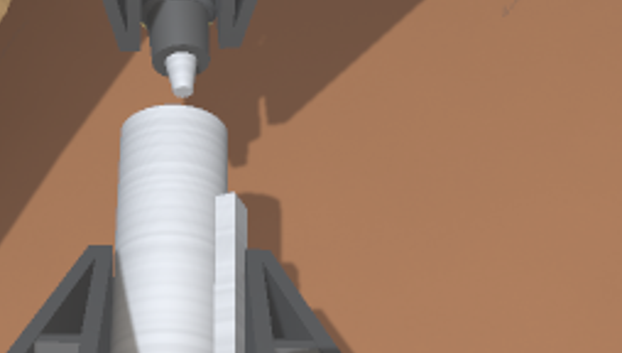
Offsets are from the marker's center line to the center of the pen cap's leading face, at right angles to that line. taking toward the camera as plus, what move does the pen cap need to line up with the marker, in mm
-3 mm
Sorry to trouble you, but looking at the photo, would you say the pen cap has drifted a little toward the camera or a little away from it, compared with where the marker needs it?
toward
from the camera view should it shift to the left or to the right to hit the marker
to the right
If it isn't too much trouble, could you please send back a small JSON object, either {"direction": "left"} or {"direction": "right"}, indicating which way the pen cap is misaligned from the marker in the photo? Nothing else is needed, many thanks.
{"direction": "left"}
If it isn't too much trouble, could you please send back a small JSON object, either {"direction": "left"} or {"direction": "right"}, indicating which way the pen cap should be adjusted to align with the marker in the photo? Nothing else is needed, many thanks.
{"direction": "right"}
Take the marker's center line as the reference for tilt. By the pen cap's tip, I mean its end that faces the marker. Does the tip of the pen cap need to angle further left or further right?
Further left
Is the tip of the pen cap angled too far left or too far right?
Too far right
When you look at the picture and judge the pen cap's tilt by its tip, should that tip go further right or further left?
The tip should go further left.
